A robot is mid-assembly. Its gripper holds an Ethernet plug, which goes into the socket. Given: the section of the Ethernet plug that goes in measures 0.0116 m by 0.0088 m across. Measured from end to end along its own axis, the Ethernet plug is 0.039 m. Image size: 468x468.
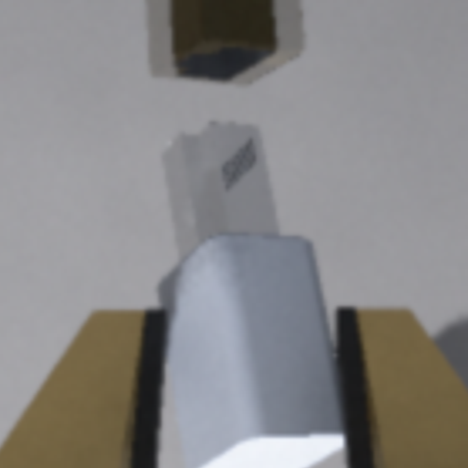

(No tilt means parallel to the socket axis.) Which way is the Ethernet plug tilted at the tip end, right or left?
Left

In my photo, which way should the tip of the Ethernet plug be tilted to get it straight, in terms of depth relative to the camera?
Toward the camera

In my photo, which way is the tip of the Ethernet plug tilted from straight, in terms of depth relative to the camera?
Away from the camera

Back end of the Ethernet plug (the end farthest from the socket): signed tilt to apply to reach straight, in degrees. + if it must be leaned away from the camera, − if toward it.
11°

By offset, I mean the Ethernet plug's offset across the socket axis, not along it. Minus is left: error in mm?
-2 mm

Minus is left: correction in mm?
2 mm

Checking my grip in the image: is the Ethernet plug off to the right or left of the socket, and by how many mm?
Left, 2 mm
